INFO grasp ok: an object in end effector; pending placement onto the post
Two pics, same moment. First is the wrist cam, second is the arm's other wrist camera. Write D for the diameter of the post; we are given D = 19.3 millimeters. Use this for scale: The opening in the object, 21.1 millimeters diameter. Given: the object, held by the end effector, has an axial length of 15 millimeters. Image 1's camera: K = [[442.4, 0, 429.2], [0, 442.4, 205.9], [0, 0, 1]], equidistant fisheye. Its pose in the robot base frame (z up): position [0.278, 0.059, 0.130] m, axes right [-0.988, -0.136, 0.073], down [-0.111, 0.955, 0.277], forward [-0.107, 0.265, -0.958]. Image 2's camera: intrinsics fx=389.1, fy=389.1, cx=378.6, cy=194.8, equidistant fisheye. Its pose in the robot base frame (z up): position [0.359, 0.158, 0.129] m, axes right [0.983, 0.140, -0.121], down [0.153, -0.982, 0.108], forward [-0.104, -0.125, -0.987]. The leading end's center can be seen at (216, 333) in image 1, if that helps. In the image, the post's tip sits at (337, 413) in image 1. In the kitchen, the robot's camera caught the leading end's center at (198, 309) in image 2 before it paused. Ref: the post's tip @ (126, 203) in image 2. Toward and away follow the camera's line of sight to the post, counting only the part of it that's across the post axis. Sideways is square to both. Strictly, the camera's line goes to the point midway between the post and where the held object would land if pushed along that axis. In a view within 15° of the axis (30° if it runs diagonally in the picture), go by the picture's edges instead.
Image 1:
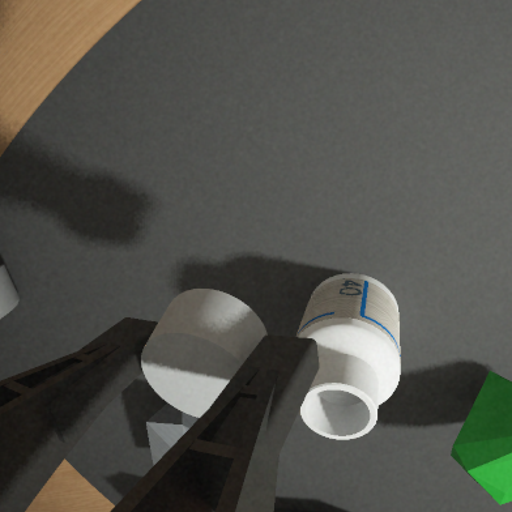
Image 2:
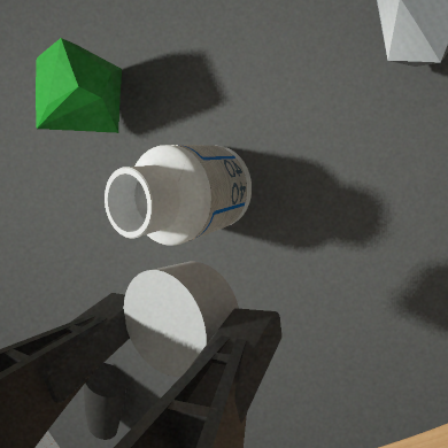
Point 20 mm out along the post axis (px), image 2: (71, 214)
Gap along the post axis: 3.5 mm
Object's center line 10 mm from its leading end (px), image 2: (174, 319)
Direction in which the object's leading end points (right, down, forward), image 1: [-0.11, -0.40, 0.91]
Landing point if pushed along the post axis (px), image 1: (221, 325)

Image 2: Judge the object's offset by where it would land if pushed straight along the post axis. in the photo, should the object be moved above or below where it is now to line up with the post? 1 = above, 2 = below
1

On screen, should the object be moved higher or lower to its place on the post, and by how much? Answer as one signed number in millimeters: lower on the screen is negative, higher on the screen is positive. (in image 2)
+32.1 mm
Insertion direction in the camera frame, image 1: [-0.07, -0.28, 0.96]

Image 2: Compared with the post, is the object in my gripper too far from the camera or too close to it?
It's too close to the camera.
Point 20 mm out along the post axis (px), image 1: (329, 475)
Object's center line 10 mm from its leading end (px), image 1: (203, 364)
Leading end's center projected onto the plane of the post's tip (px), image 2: (205, 304)

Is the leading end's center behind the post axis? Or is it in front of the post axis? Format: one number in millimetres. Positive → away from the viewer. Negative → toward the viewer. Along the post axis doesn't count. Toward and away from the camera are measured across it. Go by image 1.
-12.9

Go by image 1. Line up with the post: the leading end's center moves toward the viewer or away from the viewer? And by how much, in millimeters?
Away, 12.9 mm

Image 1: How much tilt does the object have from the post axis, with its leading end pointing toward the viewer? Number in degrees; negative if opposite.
+6

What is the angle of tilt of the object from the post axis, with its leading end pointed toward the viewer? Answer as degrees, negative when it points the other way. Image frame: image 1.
+6
